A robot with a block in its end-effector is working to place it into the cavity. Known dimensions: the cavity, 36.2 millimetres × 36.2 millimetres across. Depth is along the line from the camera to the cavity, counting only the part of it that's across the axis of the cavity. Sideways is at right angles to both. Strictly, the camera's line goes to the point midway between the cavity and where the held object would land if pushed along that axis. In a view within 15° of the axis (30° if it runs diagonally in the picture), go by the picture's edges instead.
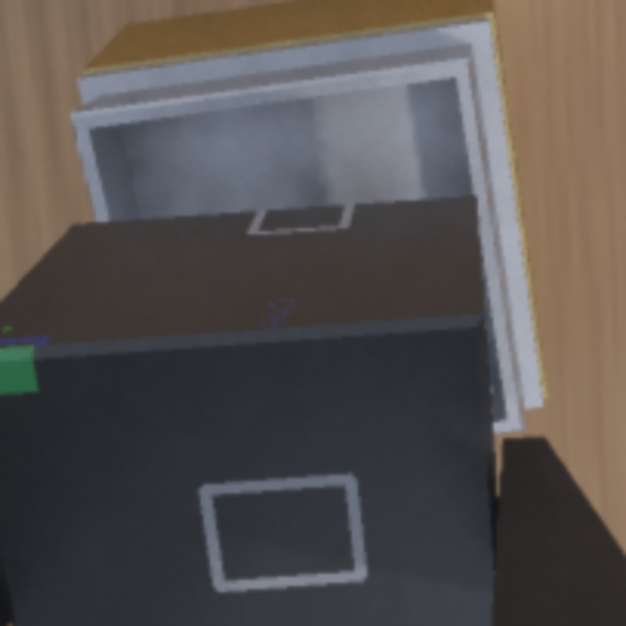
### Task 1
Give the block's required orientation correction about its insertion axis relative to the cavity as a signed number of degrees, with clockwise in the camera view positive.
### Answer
-4°

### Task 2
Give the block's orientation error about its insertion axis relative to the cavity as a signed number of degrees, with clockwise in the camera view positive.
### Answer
4°

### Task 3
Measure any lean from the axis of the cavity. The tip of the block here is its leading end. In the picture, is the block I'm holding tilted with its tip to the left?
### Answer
Yes

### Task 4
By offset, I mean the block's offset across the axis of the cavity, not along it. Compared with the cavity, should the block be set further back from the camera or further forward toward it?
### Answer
Further forward

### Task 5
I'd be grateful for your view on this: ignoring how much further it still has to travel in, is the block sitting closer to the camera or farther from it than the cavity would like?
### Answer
farther

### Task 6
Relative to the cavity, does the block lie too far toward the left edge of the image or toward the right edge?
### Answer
It lies too far toward the right edge.
